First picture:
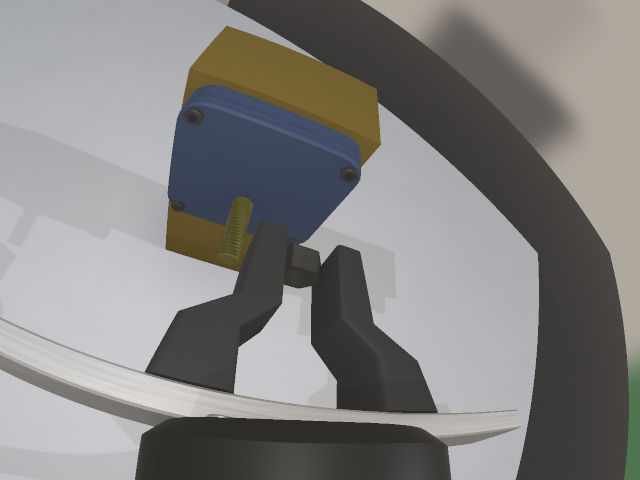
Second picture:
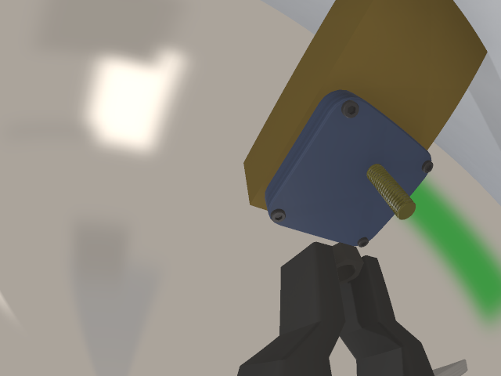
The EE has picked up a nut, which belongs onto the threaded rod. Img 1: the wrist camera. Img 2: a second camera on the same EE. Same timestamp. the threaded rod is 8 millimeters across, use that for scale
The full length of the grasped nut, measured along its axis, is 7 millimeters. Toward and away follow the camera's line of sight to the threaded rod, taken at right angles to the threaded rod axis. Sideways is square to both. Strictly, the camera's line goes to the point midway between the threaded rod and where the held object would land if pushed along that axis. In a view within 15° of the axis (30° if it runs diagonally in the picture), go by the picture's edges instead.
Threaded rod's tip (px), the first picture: (227, 260)
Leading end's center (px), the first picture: (297, 256)
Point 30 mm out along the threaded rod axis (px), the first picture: (208, 345)
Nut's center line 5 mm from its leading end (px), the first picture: (295, 271)
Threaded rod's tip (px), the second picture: (407, 211)
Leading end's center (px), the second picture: (335, 257)
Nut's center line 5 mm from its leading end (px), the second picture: (340, 269)
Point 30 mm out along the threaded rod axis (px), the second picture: (455, 283)
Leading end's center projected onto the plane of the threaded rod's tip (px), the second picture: (331, 248)
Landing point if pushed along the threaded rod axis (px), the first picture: (299, 245)
